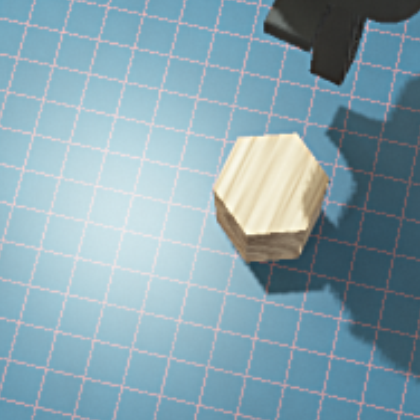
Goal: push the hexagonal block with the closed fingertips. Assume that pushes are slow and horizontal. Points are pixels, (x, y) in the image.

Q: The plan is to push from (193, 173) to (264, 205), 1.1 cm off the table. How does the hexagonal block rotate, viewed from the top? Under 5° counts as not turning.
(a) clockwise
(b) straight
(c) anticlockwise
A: b

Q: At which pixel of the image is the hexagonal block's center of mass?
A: (269, 201)

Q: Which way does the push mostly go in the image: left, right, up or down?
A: right
